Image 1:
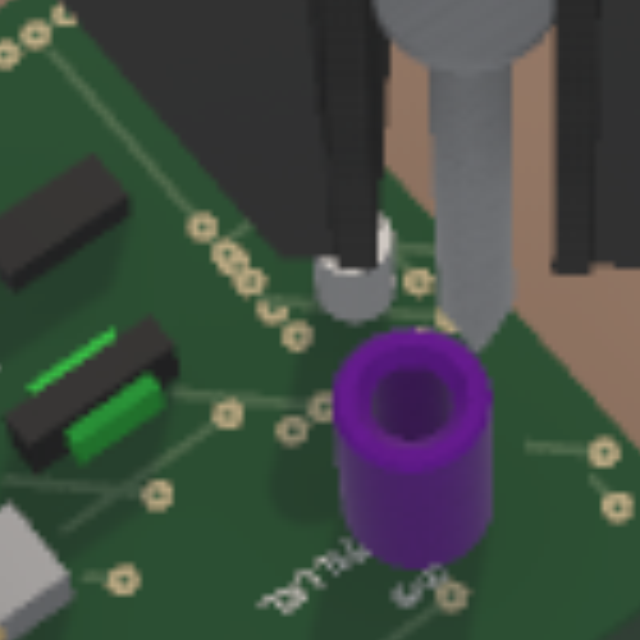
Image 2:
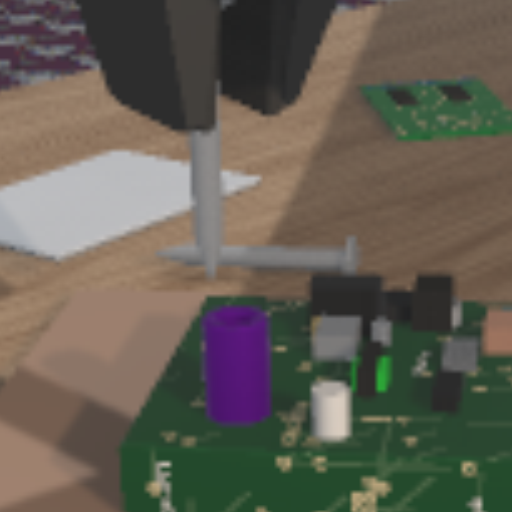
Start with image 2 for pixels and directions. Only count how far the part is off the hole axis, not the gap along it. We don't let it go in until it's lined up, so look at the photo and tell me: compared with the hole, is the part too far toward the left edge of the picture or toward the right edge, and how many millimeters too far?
Toward the left edge, 3.0 mm
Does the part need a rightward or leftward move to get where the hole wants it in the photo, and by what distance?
Rightward, 3.0 mm
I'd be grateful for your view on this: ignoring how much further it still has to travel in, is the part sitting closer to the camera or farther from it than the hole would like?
closer
